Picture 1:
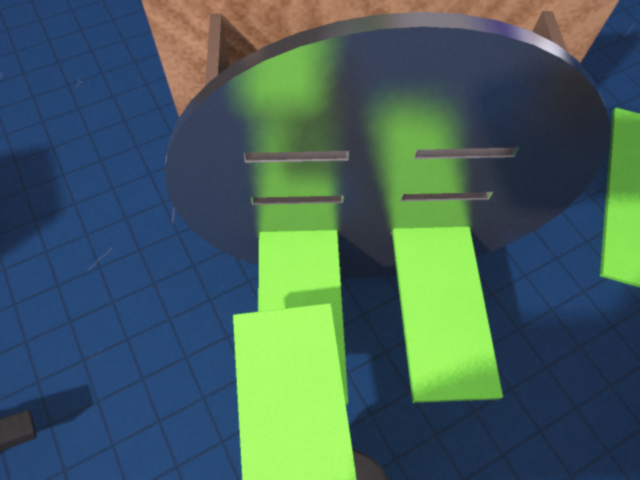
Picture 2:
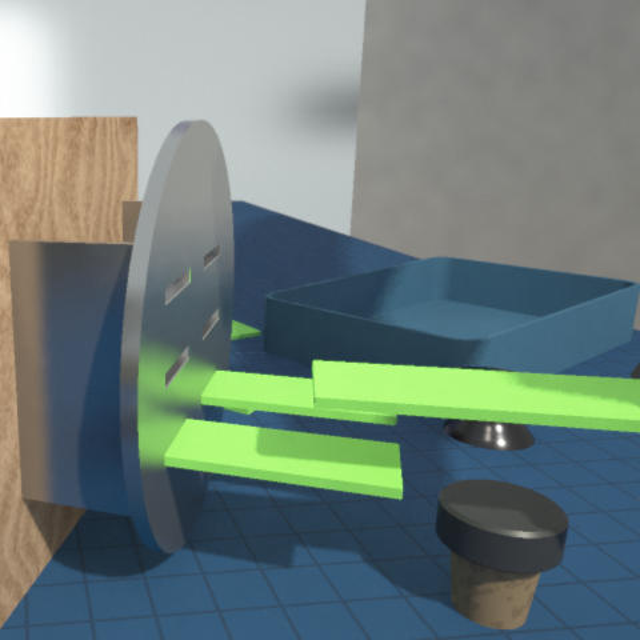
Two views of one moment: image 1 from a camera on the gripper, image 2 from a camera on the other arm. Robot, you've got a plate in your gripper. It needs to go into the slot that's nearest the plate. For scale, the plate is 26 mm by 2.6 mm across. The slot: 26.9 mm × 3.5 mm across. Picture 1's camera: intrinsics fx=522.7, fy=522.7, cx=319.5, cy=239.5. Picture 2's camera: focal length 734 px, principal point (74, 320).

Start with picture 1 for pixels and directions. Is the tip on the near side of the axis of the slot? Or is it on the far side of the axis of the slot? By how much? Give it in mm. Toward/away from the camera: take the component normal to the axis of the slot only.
0 mm

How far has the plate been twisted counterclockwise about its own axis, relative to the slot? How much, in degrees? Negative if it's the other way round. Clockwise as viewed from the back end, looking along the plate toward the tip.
+1

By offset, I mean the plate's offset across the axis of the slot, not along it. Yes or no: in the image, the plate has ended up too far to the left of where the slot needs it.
Yes

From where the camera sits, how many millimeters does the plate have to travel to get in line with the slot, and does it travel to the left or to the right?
5 mm, to the right

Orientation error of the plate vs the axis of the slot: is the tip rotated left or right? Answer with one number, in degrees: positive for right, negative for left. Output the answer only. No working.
-5

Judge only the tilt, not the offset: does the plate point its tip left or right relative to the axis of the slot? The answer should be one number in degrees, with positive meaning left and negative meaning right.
+5
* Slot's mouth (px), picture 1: (297, 200)
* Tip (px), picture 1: (282, 310)
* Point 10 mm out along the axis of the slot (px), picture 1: (298, 229)
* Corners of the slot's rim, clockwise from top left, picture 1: (252, 198), (342, 196), (341, 202), (253, 204)
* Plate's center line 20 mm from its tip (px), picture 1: (290, 385)
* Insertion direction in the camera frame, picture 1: [-0.04, -0.89, 0.45]
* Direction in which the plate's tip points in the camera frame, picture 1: [-0.13, -0.88, 0.45]
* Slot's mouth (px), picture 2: (178, 365)
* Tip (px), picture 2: (313, 382)
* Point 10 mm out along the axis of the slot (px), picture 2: (215, 369)
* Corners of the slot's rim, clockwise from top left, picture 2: (189, 345), (189, 356), (165, 388), (165, 375)
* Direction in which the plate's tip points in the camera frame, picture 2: [-0.96, -0.05, 0.28]
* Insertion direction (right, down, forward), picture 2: [-0.93, -0.07, 0.36]
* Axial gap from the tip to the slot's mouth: 35 mm
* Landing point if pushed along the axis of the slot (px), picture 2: (173, 369)
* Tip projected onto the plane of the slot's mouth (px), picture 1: (281, 199)

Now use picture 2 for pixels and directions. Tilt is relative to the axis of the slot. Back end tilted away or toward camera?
away

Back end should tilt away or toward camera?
toward
